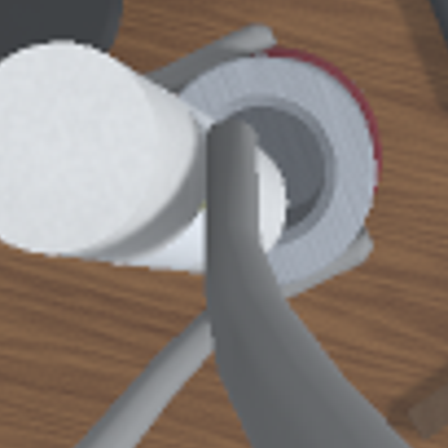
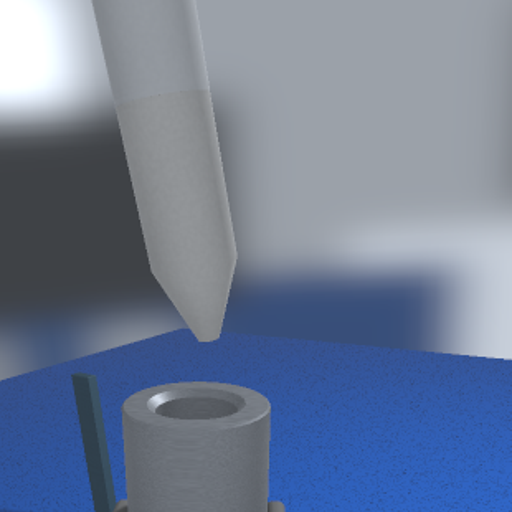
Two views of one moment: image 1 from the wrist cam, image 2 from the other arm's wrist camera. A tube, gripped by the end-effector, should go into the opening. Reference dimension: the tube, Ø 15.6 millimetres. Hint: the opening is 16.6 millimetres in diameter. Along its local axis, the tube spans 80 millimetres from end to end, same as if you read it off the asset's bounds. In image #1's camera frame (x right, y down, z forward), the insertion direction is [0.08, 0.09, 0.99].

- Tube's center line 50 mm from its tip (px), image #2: (149, 31)
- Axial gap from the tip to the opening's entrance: 13.8 mm
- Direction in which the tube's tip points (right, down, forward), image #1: [0.18, 0.23, 0.96]
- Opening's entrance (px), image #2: (196, 402)
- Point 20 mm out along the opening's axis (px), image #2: (195, 302)
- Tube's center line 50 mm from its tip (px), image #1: (147, 179)
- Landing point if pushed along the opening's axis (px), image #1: (247, 201)

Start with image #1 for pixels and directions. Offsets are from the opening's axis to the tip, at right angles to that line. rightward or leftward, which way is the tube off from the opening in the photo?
leftward

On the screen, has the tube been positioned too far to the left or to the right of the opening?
It has been positioned too far to the left.
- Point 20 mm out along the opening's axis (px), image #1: (251, 182)

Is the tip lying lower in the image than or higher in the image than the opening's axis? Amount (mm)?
Lower, 3.9 mm

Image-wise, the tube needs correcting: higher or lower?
Higher

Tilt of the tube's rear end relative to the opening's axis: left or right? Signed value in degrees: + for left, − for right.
5.9
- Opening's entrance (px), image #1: (261, 171)
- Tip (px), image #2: (208, 339)

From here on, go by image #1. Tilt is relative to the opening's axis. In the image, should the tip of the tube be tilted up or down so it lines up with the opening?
up
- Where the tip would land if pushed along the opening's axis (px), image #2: (209, 408)
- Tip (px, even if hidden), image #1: (240, 211)

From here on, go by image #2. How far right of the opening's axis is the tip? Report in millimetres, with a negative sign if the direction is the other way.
2.5

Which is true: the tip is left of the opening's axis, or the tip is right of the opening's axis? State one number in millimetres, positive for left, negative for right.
-2.5
